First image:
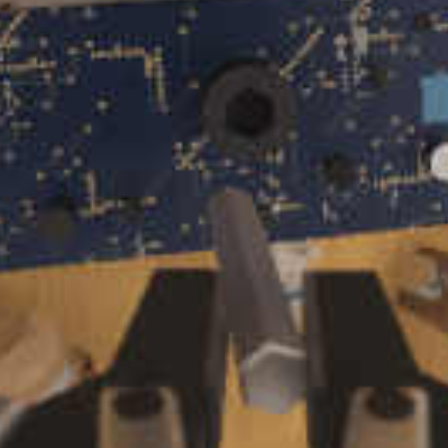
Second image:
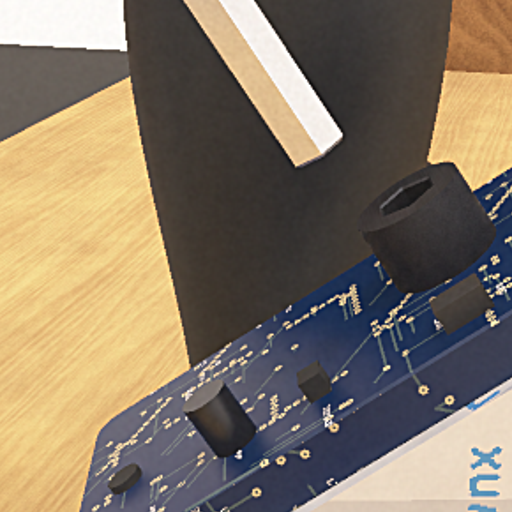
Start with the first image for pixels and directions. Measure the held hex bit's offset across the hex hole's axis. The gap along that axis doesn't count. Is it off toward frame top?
No
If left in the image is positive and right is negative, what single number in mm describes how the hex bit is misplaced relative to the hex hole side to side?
+5.2 mm
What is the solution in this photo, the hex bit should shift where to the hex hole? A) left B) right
B
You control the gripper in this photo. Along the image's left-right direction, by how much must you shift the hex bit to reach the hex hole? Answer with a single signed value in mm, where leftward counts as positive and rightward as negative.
-5.2 mm
